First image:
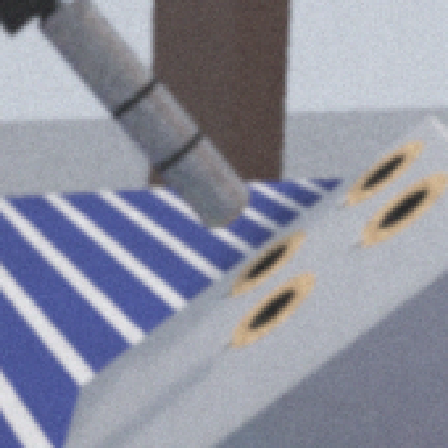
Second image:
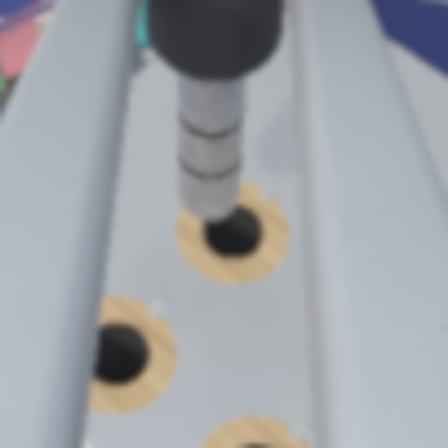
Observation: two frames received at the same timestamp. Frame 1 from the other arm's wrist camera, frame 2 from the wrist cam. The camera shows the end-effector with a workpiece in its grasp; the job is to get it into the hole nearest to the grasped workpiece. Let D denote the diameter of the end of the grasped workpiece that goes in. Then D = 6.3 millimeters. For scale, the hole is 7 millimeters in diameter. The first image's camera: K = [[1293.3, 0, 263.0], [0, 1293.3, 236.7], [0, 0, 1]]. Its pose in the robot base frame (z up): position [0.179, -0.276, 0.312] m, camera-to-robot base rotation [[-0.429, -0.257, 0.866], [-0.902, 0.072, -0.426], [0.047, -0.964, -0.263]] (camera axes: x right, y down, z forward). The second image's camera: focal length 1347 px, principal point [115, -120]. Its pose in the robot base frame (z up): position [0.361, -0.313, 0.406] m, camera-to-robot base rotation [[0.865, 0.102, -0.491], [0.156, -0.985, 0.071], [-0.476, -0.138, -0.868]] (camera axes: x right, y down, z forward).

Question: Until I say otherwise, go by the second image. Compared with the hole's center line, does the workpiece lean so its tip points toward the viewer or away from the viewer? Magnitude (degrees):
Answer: 0°

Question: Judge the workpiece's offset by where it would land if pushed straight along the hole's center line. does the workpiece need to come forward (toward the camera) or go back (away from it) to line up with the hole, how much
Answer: back, 2 mm

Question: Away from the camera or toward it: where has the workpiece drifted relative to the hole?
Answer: Toward it
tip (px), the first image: [233, 216]
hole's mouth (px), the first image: [272, 310]
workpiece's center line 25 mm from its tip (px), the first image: [85, 39]
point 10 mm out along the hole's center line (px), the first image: [216, 244]
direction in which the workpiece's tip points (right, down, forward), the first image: [0.62, 0.75, 0.22]
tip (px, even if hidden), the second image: [207, 197]
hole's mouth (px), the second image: [232, 231]
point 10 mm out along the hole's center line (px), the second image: [235, 185]
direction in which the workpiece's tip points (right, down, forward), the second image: [0.03, 0.67, 0.74]
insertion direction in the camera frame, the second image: [0.03, 0.67, 0.74]
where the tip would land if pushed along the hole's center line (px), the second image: [206, 249]
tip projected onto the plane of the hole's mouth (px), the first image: [297, 292]

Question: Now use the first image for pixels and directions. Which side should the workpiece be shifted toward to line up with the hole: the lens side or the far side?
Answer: the far side

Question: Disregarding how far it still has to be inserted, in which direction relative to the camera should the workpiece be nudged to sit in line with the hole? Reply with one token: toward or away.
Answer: away
